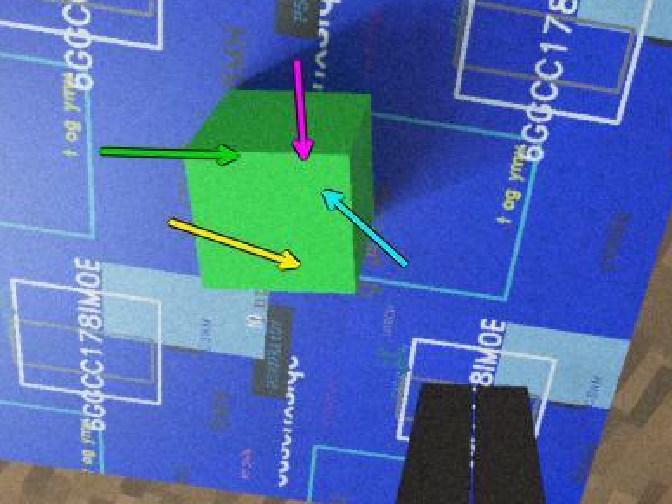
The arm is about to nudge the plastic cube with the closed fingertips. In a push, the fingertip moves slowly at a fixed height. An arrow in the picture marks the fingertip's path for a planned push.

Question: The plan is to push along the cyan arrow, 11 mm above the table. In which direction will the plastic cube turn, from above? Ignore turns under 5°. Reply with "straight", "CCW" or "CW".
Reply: straight
